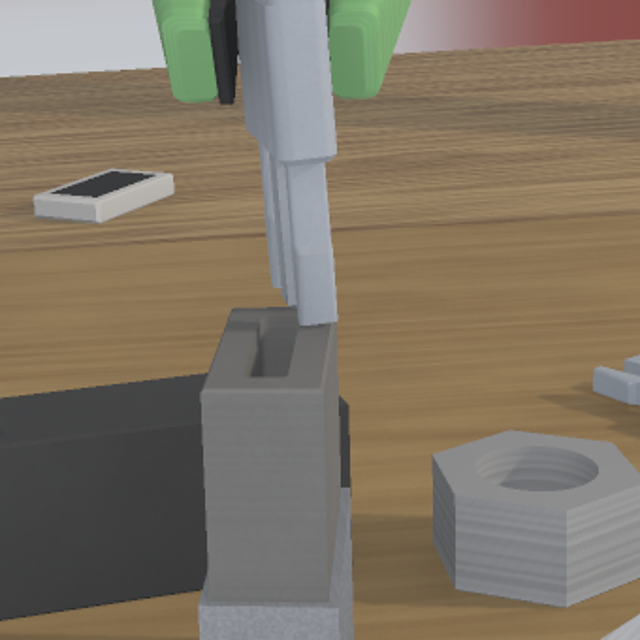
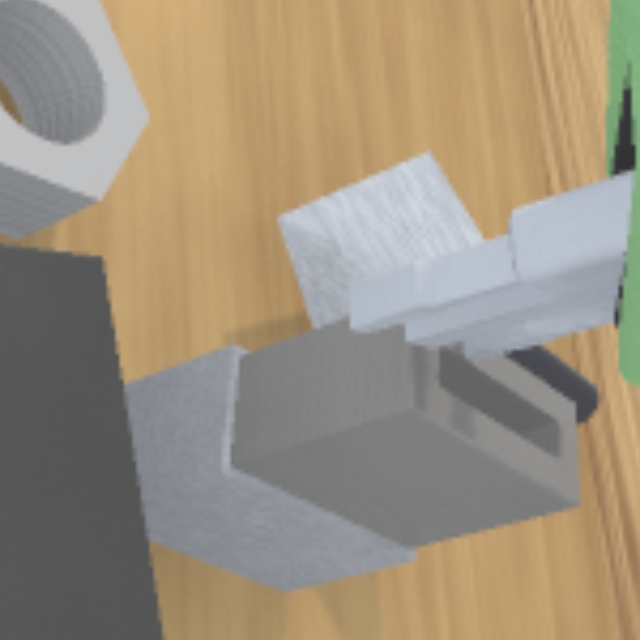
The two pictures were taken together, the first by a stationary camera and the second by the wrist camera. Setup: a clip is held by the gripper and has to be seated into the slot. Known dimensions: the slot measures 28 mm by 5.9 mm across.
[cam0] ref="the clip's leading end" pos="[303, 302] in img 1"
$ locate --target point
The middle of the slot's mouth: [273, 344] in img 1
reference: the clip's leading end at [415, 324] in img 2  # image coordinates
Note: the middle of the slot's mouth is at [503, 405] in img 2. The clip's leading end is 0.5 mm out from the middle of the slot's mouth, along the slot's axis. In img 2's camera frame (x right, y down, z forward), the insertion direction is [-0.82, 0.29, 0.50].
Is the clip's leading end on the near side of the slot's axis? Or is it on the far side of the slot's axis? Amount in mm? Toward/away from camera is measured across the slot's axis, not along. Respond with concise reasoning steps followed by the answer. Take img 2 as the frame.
Img 2: leading end at [415, 324], slot at [503, 405]
Img 1: leading end at [303, 302], slot at [273, 344]
Let g be the gap along the axis, d the offset away from img 2's camera, and s the offset downward in img 2
s ≈ -12.9 mm
In img 2 it looks -7.3 mm out along the axis: 0.87 g + 0.5 d + 0.02 s = -7.3
In img 1 it looks 6.2 mm out along the axis: 0.95 g - 0.27 d - 0.14 s = 6.2
Solving: g = 0.4 mm, d = -14.8 mm
Answer: near side, 14.8 mm
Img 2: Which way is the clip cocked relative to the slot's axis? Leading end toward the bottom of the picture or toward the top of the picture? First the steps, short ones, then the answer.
Leading end at [415, 324]
20 mm back along its center line: [556, 283]
If it were straight, that would be at [556, 274]
The difference has a component of 8.1 px toward the bottom of the picture
At about 8.9 px/mm, that's 8.1 / 8.9 = 0.9 mm
Its back end leans asin(0.9 / 20) = 3° that way, so its leading end points toward the top of the picture
Answer: up
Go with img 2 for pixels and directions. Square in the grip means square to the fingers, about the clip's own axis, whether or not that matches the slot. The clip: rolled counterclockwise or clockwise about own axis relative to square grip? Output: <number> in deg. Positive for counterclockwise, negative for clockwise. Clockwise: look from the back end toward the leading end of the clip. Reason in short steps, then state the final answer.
Across its leading end, its midline runs from [413, 303] to [417, 346]
Square in the fingers, that would run from [416, 304] to [413, 344]
So it's rolled about 15° counterclockwise
Answer: 15
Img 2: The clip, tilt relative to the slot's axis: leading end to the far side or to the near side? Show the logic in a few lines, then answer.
If it were straight, the clip would be seen about 58° from end-on
It's seen about 56° from end-on
Its back end leans 58 - 56 = 2° to the near side, so its leading end points to the far side
Answer: far side
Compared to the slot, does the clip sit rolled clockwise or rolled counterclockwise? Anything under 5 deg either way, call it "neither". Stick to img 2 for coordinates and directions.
counterclockwise
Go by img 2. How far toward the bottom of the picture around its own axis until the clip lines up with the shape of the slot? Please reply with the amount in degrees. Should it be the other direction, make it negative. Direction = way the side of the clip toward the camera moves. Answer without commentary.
-15
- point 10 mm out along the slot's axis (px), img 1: [271, 275]
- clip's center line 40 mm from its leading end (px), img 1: [279, 34]
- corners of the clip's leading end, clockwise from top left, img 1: [271, 284], [305, 279], [338, 321], [301, 326]
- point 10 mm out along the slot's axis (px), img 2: [569, 384]
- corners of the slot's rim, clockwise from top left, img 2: [438, 342], [559, 421], [561, 461], [438, 385]
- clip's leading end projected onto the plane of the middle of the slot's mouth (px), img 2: [411, 325]
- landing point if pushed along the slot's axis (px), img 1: [303, 305]
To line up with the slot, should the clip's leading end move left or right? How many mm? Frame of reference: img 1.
left, 4.4 mm
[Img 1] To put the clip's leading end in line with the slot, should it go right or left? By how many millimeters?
left, 4.4 mm
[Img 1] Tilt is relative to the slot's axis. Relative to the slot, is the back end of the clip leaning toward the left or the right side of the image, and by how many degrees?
Toward the left side, 3 degrees
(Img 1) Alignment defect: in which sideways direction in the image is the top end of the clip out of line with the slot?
Left
